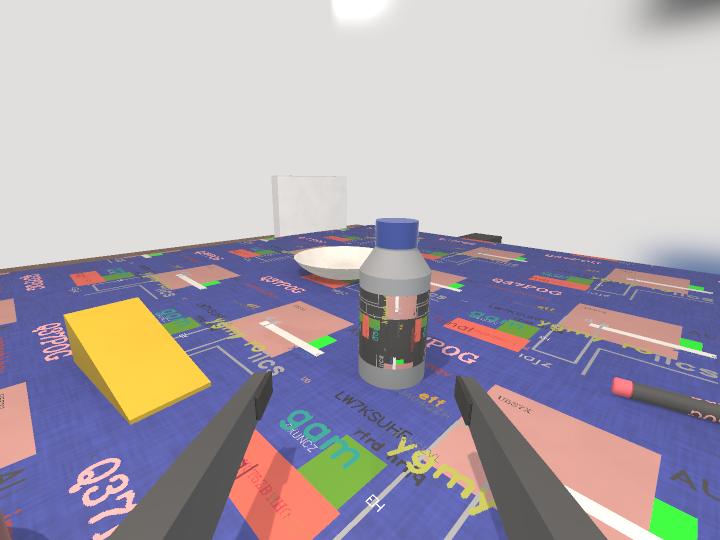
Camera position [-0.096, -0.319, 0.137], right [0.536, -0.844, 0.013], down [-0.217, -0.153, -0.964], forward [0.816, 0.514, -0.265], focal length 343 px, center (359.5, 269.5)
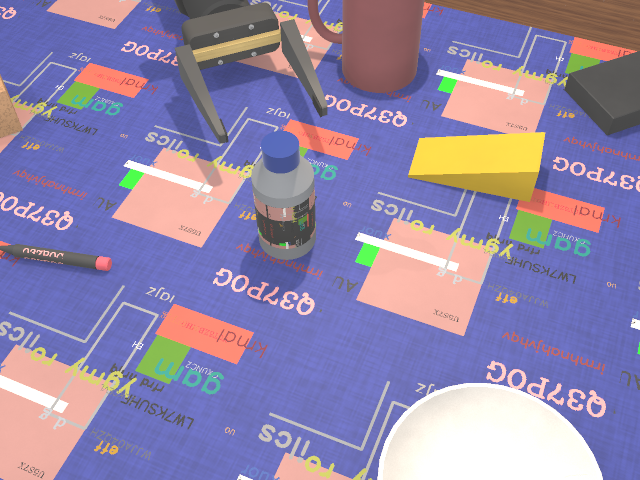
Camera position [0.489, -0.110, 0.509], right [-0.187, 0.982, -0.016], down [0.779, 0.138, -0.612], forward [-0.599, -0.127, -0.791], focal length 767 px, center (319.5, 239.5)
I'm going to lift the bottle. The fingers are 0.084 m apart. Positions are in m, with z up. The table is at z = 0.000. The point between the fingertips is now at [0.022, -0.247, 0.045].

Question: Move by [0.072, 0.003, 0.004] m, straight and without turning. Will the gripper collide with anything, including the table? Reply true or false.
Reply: false

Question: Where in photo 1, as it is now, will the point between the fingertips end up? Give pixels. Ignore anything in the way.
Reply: [419, 320]

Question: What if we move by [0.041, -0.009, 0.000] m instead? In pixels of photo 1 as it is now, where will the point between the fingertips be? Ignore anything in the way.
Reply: [417, 352]

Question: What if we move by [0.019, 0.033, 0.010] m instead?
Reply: [330, 331]

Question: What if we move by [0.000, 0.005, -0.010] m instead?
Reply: [353, 397]

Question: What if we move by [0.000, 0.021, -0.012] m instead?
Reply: [328, 391]

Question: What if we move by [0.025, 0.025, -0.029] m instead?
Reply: [348, 392]

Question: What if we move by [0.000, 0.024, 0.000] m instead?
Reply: [322, 367]

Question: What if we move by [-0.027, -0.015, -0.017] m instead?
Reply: [359, 467]
